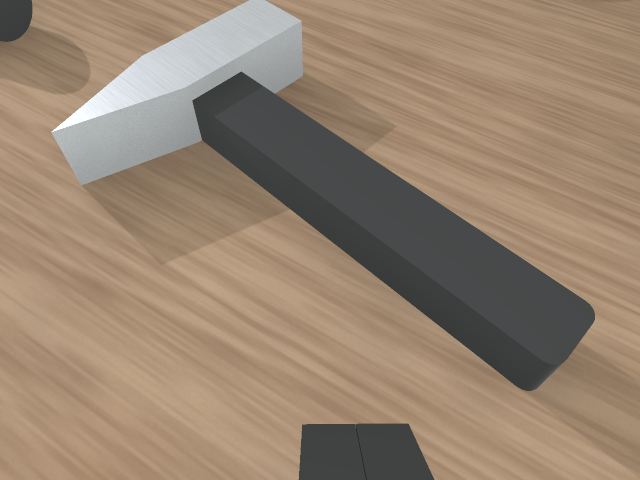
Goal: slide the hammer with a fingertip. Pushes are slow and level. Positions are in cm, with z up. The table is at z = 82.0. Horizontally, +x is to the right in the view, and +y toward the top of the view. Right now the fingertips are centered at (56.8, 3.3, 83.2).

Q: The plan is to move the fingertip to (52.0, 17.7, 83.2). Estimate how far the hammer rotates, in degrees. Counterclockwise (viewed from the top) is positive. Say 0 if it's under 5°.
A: 31
